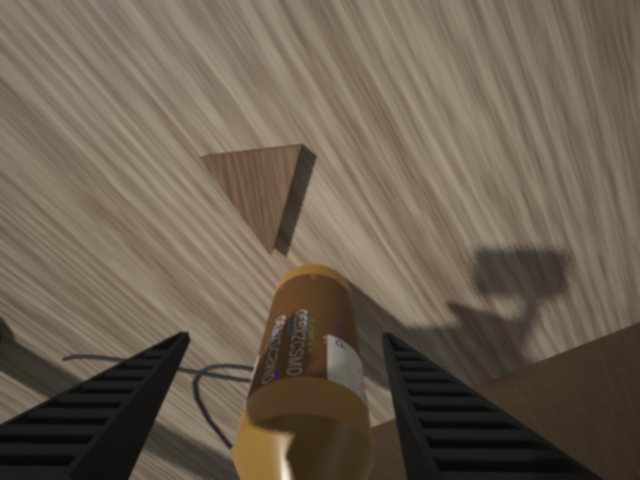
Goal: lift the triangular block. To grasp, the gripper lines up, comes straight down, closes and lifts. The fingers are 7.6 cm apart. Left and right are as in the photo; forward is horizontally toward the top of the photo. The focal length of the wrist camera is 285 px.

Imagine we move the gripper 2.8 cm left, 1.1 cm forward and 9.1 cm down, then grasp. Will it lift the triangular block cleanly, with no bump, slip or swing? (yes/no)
no

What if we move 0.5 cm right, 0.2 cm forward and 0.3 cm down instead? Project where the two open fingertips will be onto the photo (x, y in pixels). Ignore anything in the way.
(204, 326) and (393, 327)

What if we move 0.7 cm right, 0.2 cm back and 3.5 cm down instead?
(234, 289) and (383, 289)

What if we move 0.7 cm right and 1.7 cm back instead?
(213, 367) and (395, 369)

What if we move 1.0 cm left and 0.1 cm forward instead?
(164, 333) and (356, 334)

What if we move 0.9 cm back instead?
(193, 352) and (379, 353)

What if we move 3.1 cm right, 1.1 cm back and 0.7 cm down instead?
(272, 344) and (449, 345)

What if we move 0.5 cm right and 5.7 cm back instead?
(222, 428) and (381, 429)

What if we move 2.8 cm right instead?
(260, 337) and (454, 337)
